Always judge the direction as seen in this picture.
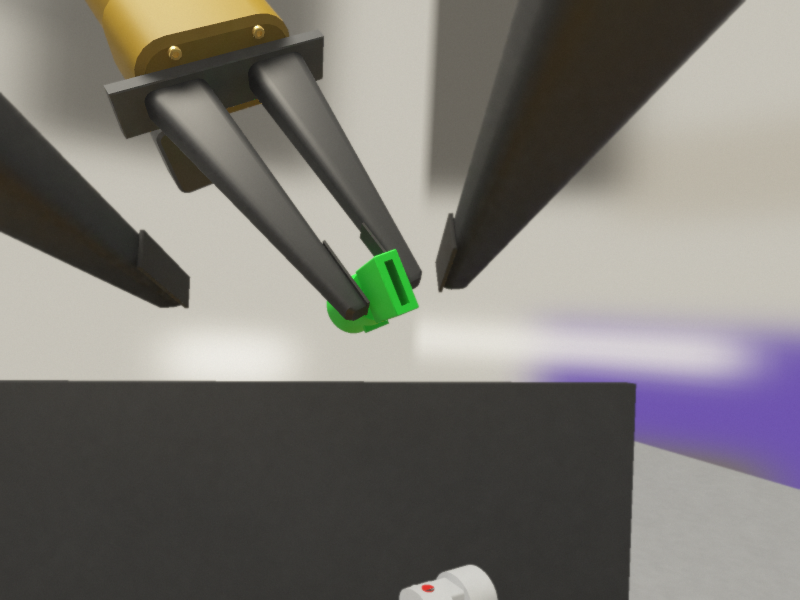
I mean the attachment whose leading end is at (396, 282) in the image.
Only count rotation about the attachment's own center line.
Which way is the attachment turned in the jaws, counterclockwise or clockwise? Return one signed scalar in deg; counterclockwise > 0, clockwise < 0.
-6
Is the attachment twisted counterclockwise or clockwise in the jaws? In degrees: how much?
6° clockwise
